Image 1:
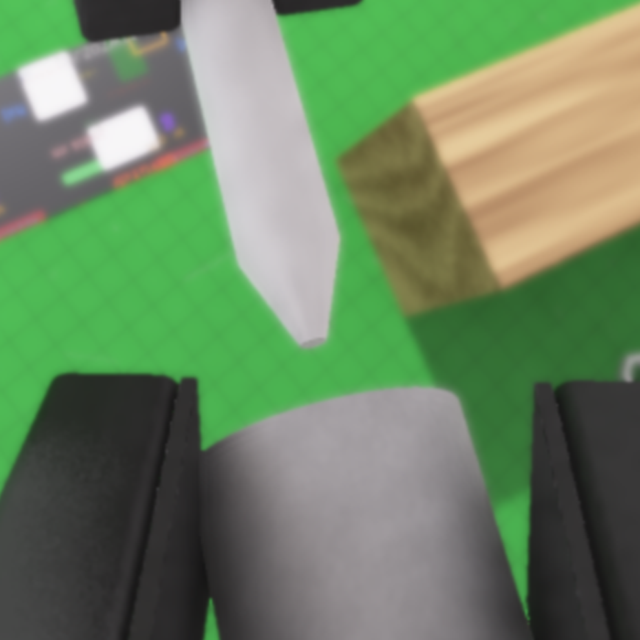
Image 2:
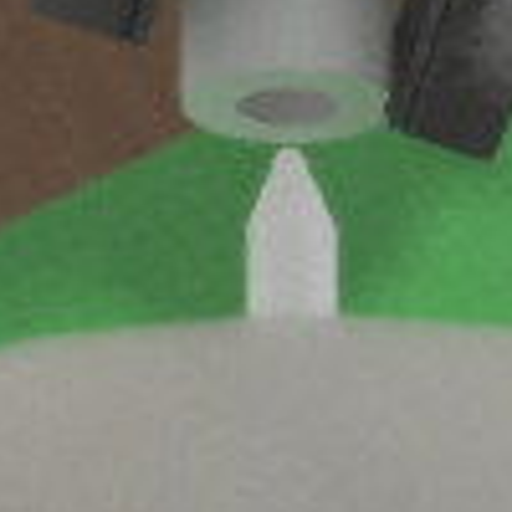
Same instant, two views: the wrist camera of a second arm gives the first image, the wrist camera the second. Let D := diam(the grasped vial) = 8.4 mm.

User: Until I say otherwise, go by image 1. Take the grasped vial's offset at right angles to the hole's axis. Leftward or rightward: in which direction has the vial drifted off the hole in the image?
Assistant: Rightward
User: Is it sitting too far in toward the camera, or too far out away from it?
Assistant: Too far in toward the camera
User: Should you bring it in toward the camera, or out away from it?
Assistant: Out away from it
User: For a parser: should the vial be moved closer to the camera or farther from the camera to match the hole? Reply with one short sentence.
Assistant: It should be moved farther from the camera.
